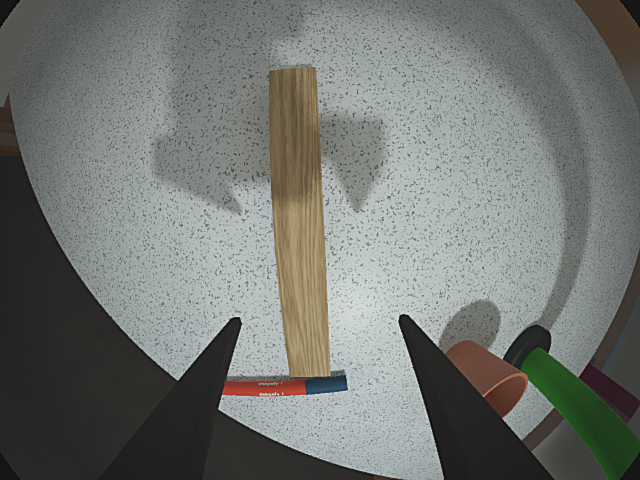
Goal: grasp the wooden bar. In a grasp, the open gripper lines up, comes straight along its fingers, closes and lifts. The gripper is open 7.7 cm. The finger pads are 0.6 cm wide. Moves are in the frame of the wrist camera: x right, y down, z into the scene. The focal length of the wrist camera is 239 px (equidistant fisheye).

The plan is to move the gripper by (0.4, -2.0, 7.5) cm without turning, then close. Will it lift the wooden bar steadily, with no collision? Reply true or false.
true

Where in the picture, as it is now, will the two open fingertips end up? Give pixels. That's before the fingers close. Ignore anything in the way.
(275, 265) and (373, 263)

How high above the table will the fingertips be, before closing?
0.9 cm
